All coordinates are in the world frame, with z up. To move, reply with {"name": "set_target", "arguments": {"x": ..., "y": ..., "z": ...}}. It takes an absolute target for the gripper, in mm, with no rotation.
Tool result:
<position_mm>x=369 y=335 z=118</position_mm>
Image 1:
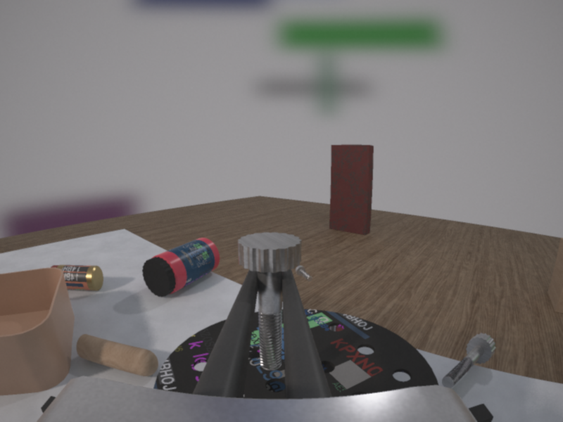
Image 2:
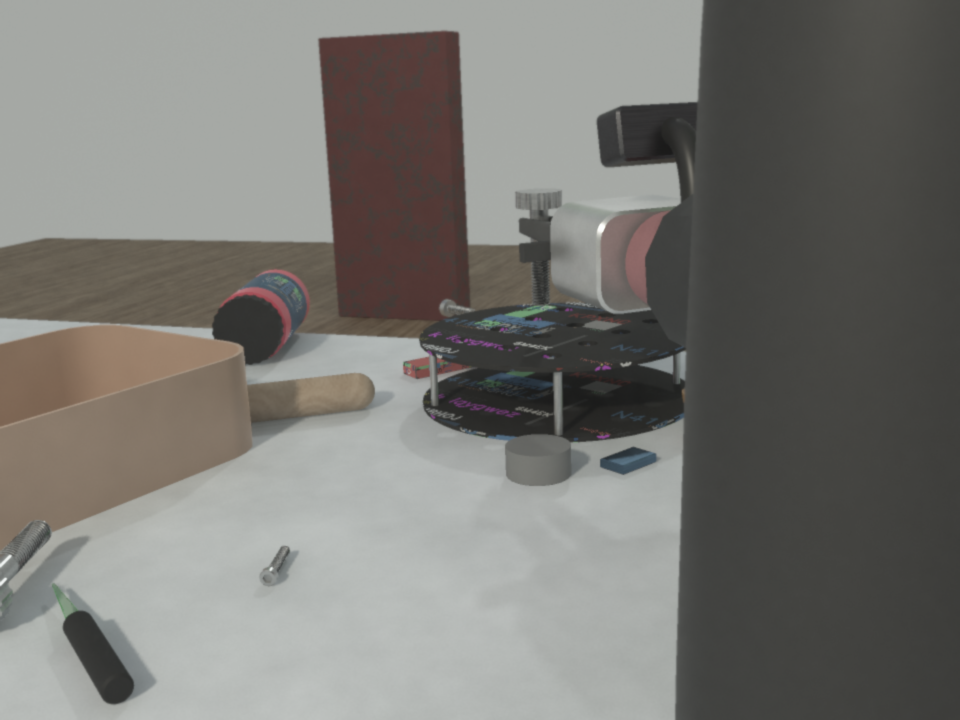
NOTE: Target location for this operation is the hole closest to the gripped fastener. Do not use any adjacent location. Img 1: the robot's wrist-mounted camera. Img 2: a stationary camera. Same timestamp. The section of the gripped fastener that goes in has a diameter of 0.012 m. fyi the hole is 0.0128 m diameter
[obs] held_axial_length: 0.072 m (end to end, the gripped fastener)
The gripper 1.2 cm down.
{"name": "set_target", "arguments": {"x": 369, "y": 335, "z": 106}}
